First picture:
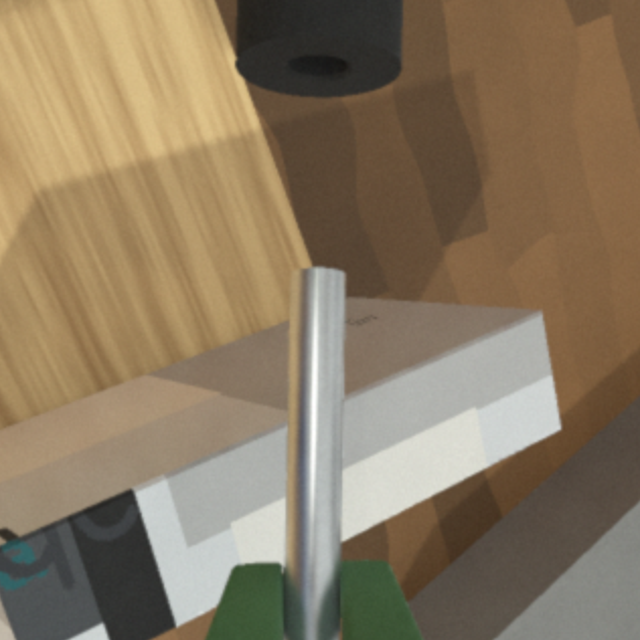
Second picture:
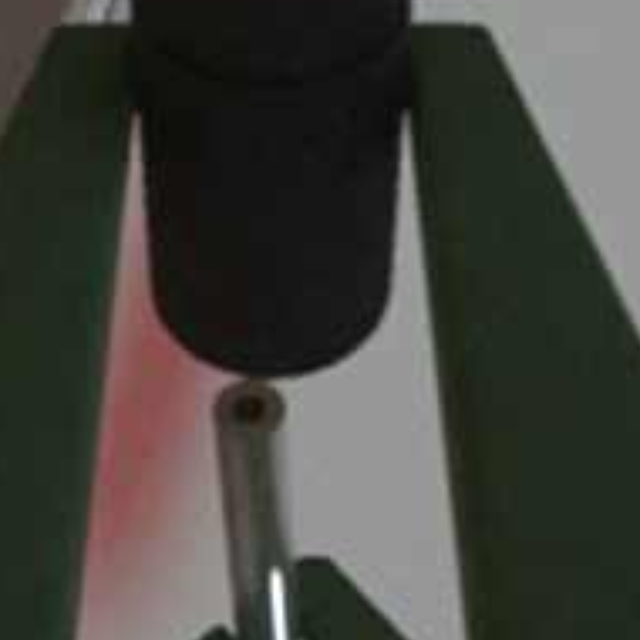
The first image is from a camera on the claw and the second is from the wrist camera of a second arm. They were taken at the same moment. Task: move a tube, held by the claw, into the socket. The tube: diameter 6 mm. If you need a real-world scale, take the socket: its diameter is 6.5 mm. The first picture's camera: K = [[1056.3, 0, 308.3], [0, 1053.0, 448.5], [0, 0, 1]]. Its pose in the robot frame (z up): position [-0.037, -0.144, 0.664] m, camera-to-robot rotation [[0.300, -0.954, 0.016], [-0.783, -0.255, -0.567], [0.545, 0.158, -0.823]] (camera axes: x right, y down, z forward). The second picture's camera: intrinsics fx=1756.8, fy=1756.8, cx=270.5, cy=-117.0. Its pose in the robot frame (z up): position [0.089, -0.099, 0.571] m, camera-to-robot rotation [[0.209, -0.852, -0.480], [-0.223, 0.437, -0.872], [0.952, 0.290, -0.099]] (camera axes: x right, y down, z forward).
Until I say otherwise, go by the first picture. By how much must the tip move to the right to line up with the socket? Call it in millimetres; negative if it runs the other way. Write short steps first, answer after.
Tip at [318, 274], socket at [318, 68]
Gap along the axis ≈ 21.2 mm
Pushed straight in, it lands at [322, 80]
Its miss has a component of 4.2 px to the right
Scale that way ≈ 9.37 px/mm
Offset = 4.2 / 9.37 = 0.4 mm
So: -0.4
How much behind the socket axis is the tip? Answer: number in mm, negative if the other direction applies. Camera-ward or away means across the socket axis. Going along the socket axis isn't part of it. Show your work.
The first picture: tip at [318, 274], socket at [318, 68]
The second picture: tip at [248, 409], socket at [270, 275]
Let g be the gap along the axis, d the offset away from the first picture's camera, and s the offset to the right in the first picture
s ≈ 0.4 mm
In the first picture it looks 21.0 mm out along the axis: 0.94 g + 0.35 d = 21.0
In the second picture it looks 10.6 mm out along the axis: 0.6 g - 0.6 d - 0.52 s = 10.6
Solving: g = 21.2 mm, d = 3.2 mm
So: +3.2
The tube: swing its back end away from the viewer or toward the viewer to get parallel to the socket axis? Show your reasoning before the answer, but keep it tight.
If it were straight, the tube would be seen about 80° from end-on
It's seen about 76° from end-on
Its back end leans 80 - 76 = 4° toward the viewer, so its tip points away from the viewer
So: Away
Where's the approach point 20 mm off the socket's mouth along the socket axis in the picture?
[314, 257]
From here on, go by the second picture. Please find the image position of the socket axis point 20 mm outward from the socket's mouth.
[270, 431]
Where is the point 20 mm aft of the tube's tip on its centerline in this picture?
[259, 547]
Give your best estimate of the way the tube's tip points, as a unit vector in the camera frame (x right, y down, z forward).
[-0.04, -0.79, -0.61]
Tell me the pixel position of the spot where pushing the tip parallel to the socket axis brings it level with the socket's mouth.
[246, 244]
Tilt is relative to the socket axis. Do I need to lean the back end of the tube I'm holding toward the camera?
No.
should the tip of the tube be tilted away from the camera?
no
